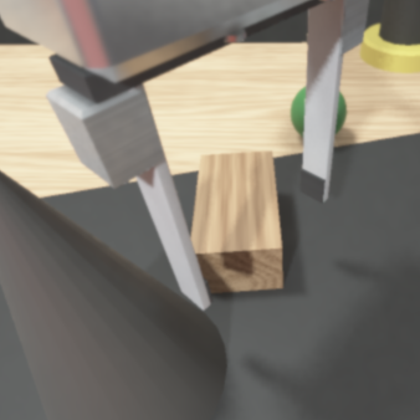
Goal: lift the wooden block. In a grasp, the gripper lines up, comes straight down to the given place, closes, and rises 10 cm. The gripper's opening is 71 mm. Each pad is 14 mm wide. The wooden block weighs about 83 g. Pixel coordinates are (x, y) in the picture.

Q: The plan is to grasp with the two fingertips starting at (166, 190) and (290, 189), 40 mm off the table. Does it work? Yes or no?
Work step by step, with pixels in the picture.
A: Way in: clear.
Between the pads: nothing. They close 3 mm short of it.
Answer: No
